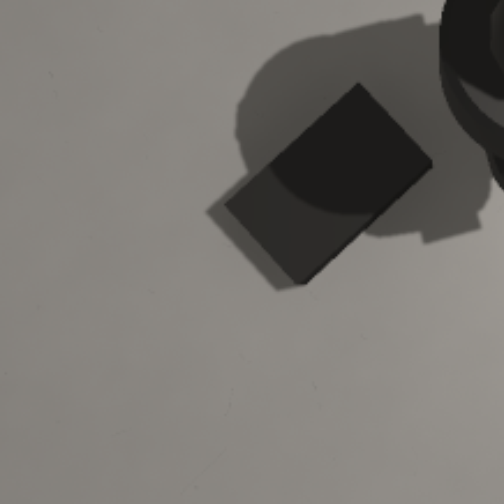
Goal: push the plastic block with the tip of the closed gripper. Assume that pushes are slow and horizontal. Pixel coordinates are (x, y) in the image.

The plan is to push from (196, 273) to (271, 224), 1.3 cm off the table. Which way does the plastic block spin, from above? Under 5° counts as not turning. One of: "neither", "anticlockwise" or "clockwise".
neither
